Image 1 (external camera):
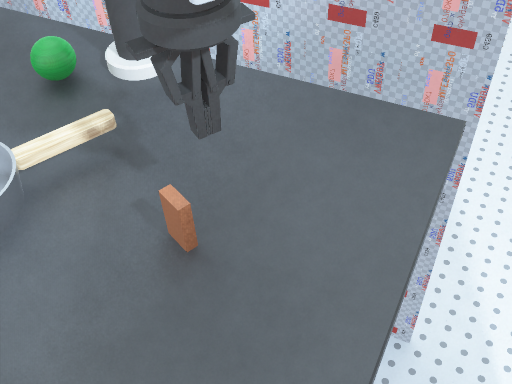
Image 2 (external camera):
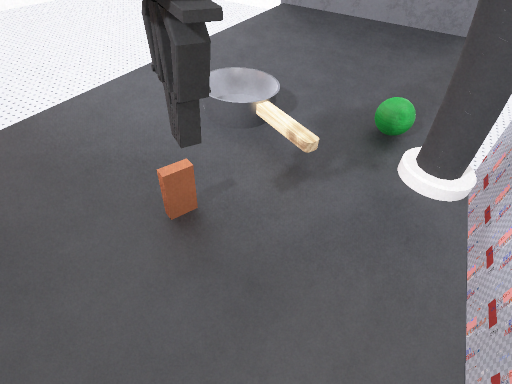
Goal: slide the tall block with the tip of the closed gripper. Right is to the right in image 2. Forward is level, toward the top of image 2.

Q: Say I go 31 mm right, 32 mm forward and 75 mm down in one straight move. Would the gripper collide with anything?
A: No.
